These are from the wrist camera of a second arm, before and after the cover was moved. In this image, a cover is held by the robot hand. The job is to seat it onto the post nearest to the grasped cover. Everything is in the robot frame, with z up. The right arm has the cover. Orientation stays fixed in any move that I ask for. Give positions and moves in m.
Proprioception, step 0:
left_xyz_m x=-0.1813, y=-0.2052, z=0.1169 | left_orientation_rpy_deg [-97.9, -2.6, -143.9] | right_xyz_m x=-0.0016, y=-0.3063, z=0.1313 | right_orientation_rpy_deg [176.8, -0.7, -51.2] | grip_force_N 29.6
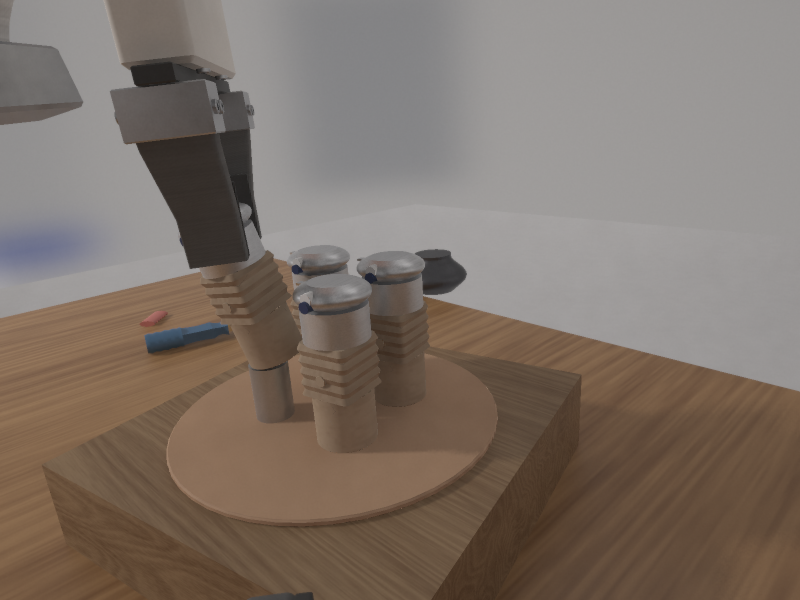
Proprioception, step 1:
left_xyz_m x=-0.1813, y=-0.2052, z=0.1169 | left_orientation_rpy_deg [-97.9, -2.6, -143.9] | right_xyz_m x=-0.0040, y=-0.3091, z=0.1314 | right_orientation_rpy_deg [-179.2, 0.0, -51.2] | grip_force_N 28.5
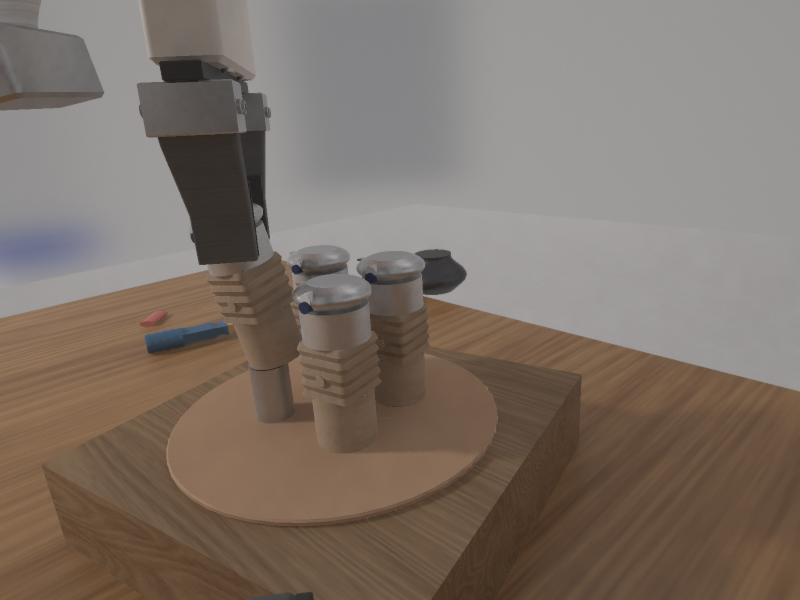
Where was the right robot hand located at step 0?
x=-0.0016, y=-0.3063, z=0.1313
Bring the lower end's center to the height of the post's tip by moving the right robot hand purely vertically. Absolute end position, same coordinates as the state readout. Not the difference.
x=-0.0040, y=-0.3091, z=0.1286
